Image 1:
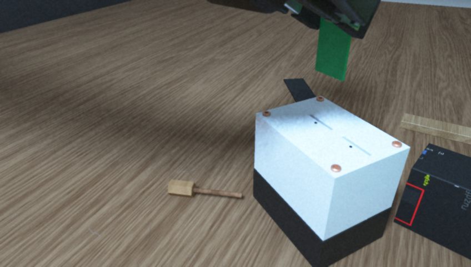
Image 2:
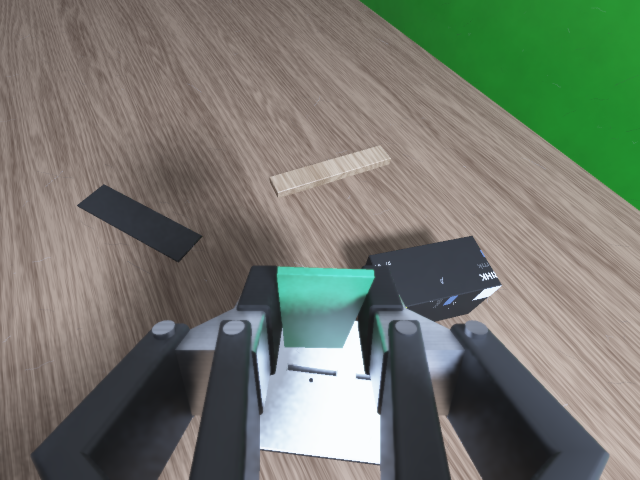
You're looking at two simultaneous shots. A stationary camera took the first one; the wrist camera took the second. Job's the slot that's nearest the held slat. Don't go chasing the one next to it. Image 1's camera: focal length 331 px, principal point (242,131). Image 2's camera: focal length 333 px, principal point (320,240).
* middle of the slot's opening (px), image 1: (321,121)
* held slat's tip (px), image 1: (329,75)
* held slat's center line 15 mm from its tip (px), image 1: (332,52)
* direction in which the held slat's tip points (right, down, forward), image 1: [0.01, 0.85, 0.53]
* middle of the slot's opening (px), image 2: (312,370)
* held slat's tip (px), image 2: (313,345)
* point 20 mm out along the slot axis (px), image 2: (314,359)
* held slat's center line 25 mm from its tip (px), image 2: (317,324)
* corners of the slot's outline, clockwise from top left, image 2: (288,364), (336,370), (336,375), (287,369)
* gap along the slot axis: 0.033 m
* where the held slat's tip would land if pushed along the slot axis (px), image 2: (310,364)
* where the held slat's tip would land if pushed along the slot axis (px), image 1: (322,120)

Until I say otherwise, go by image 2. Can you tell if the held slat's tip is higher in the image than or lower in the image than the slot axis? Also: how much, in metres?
0.002 m higher

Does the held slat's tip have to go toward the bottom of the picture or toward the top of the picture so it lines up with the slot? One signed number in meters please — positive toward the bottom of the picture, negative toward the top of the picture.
0.002

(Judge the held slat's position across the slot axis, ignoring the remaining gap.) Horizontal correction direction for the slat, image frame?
right

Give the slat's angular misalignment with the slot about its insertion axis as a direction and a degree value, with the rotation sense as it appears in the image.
anticlockwise 6 deg

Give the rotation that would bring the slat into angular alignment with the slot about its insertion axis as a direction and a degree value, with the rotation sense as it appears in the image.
clockwise 6 deg

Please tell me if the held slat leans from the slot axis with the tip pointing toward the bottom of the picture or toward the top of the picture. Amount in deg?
1 deg up

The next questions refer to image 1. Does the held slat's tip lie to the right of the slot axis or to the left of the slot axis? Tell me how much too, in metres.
0.001 m right
